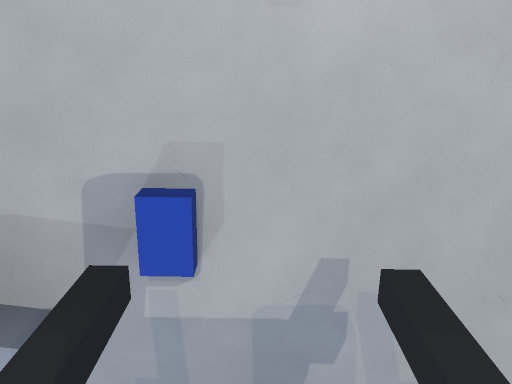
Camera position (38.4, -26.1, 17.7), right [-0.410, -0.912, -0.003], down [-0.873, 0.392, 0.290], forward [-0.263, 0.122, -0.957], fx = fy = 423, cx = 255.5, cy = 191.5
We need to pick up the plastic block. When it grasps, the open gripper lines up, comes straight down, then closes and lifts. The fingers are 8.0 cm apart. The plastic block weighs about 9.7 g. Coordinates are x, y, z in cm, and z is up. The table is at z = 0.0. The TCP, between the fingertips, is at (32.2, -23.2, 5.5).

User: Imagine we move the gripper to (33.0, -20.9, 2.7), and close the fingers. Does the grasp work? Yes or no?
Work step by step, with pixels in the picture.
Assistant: Open fingertips: (89, 251) and (295, 254)
Their height above the table: 2.7 cm
Way in: clear.
Between the pads: nothing. They close 1.4 cm short of it.
Answer: No

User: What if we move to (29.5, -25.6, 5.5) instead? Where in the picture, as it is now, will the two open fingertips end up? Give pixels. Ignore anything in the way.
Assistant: (233, 322) and (473, 325)

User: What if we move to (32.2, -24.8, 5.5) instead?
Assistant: (173, 263) and (424, 266)

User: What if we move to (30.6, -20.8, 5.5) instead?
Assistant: (91, 347) and (326, 350)
